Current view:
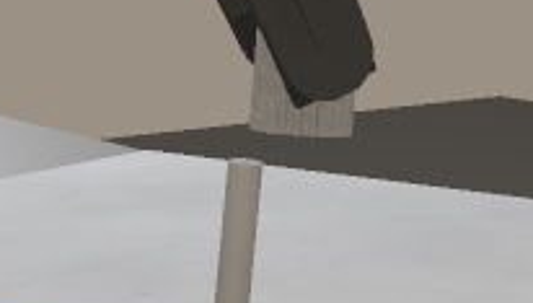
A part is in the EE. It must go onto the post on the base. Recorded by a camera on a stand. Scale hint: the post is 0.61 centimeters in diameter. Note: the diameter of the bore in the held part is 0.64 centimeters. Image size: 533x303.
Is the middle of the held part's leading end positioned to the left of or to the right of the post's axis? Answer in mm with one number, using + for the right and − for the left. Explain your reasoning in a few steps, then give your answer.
Leading end at (300, 132), post at (245, 161)
Gap along the axis ≈ 5.6 mm
Pushed straight on, it lands at (297, 163)
Its miss has a component of 52.0 px to the right
Scale that way ≈ 5.7 px/mm
Offset = 52.0 / 5.7 = 9.1 mm
So: 9.1

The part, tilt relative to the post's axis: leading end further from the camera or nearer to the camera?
nearer
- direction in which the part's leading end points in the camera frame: [-0.08, 1.00, -0.01]
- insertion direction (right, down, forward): [-0.11, 0.99, 0.08]
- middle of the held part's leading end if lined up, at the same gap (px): (248, 130)
